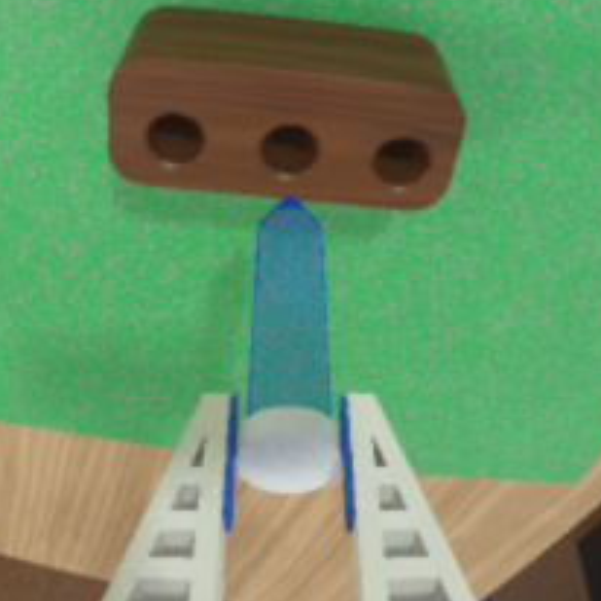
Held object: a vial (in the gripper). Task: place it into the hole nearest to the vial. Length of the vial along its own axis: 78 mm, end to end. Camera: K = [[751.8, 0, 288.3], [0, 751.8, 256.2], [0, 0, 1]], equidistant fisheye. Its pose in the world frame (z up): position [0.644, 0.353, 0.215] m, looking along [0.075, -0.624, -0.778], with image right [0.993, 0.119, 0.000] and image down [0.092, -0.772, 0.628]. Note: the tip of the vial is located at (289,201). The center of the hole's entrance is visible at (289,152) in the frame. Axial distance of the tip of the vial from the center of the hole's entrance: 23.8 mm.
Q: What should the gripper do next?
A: It's lined up and straight, so push it straight in.
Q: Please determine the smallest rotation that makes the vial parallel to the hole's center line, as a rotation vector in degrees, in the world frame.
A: [0, 0, 0]
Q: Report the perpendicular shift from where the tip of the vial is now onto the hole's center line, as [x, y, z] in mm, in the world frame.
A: [0.0, -0.2, 0.0]
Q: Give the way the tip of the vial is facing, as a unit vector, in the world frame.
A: [0.00, 0.00, -1.00]
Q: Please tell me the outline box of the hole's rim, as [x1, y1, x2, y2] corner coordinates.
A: [260, 127, 318, 176]
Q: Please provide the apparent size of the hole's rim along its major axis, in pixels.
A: 58
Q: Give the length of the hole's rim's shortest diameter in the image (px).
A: 49
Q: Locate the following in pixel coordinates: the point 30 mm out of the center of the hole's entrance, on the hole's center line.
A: (289,217)
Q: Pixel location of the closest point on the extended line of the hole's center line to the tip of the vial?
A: (289,202)
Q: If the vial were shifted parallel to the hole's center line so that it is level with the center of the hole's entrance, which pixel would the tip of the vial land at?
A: (289,151)
